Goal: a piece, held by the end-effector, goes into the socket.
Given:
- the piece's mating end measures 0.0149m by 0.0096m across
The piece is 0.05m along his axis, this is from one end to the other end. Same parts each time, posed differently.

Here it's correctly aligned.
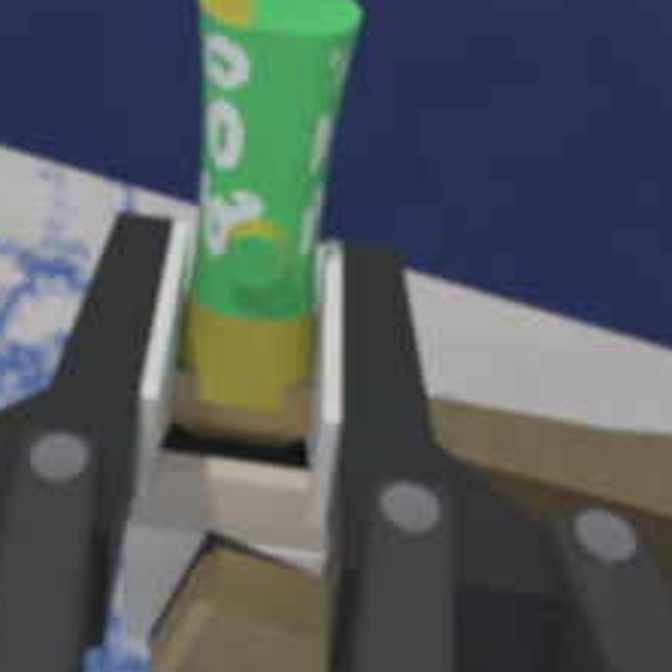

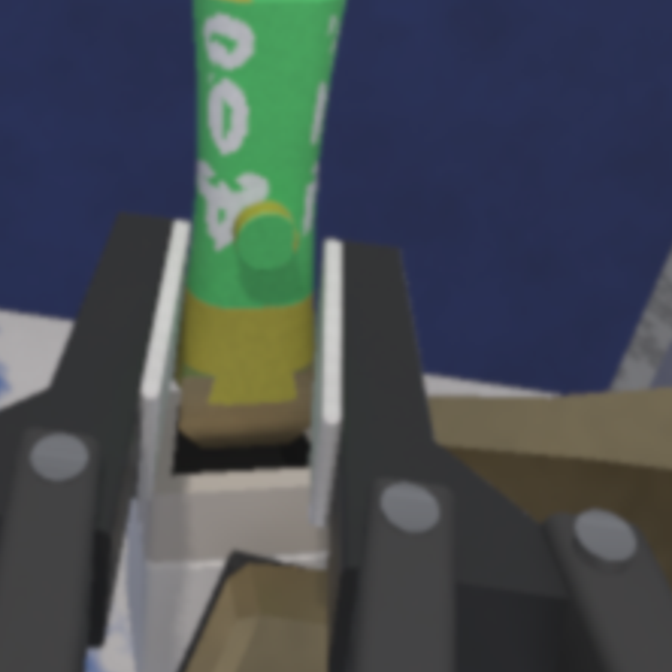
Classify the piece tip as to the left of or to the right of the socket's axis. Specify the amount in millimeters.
0.0 mm
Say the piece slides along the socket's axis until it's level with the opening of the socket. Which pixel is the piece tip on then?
(239, 433)

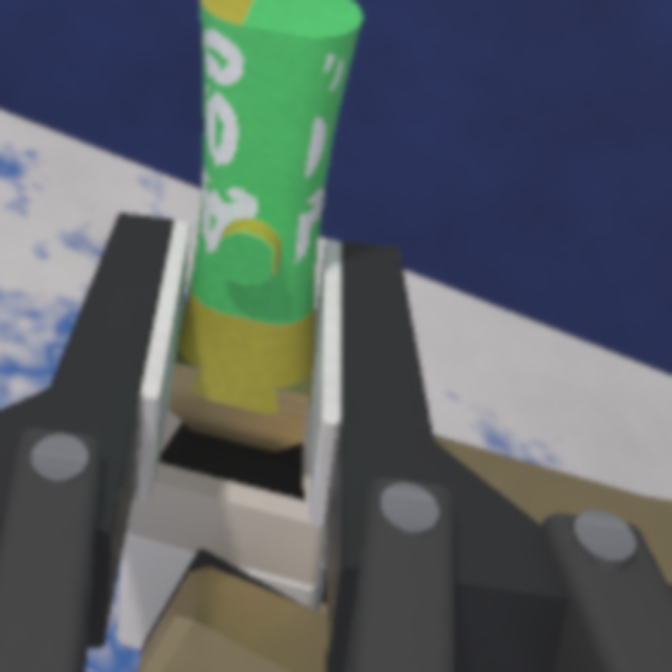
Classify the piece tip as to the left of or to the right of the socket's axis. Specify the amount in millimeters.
Left, 0.3 mm
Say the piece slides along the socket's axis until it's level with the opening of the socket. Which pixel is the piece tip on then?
(237, 442)

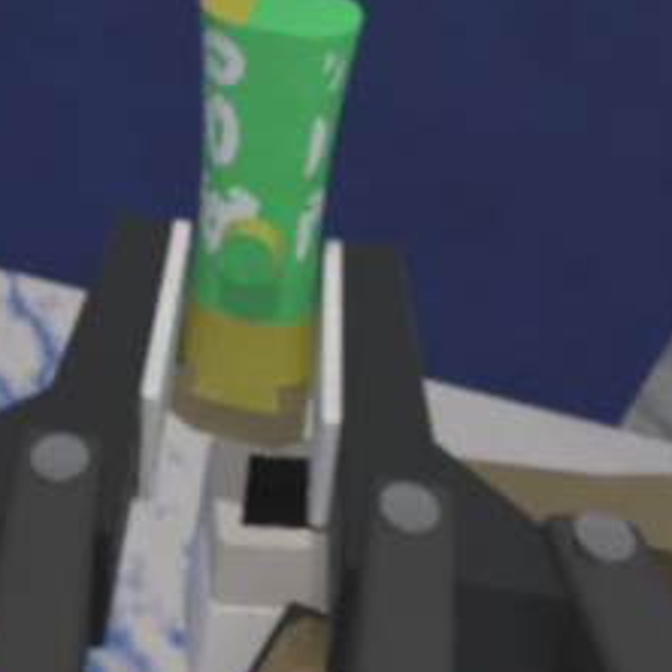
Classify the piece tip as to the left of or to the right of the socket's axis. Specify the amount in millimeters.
Left, 8.5 mm
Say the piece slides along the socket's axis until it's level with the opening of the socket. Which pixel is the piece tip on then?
(224, 511)

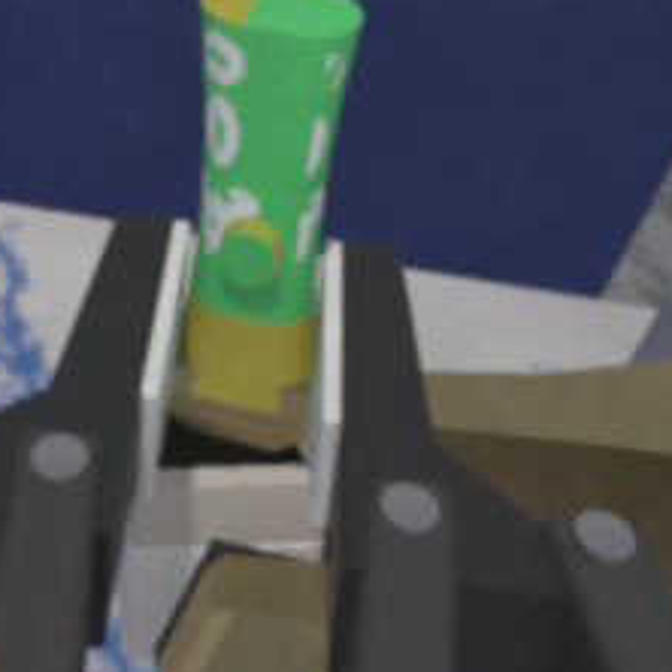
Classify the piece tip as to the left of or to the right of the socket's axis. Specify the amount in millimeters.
Right, 1.5 mm
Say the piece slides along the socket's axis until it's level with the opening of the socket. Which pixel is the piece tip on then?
(238, 438)

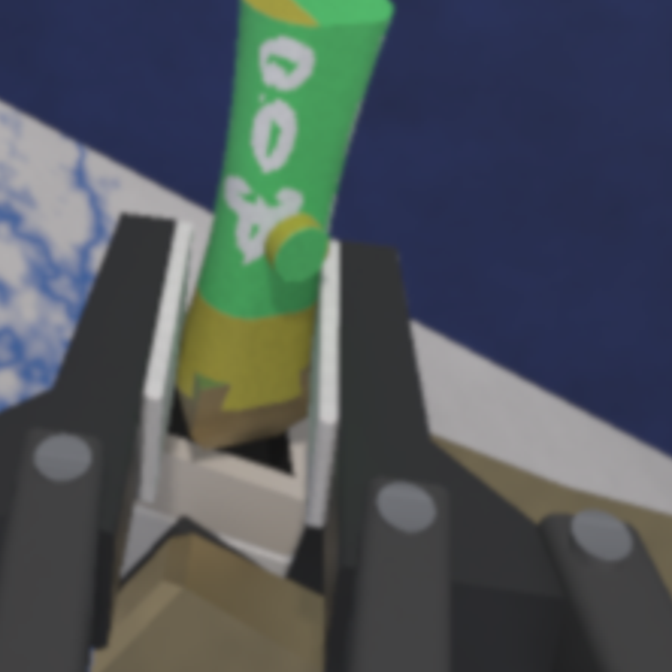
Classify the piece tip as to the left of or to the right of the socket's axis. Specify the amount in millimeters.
Right, 0.6 mm
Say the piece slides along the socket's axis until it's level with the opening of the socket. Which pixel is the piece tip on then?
(227, 428)

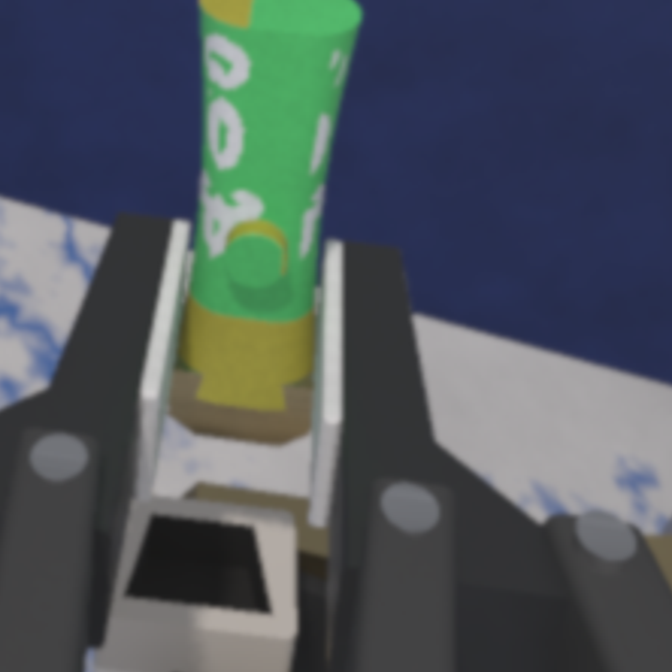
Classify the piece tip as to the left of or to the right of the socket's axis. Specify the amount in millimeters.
Right, 2.1 mm
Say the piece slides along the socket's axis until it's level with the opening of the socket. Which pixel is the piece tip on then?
(221, 547)
